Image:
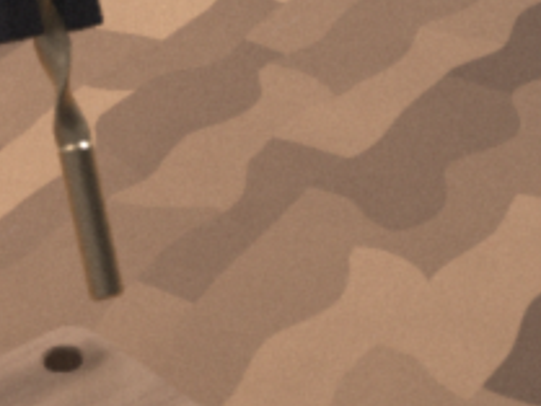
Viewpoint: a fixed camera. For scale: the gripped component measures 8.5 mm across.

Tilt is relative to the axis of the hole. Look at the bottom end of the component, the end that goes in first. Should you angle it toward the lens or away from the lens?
away
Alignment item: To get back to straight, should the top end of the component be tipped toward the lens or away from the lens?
The top end should be tipped 29° toward the lens.
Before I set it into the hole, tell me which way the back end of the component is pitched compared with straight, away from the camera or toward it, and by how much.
Away from the camera by 29°
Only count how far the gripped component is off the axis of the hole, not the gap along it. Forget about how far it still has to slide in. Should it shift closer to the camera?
Yes
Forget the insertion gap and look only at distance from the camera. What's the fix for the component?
Move it toward the camera.
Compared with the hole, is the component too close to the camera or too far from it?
Too far
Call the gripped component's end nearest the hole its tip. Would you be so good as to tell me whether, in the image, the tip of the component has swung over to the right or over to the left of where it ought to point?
It has swung 8° over to the right.
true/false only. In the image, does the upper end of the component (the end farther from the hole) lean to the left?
true
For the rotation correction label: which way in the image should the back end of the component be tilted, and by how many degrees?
Right, 8°
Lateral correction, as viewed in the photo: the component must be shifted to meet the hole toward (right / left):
Left
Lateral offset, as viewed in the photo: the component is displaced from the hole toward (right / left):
Right
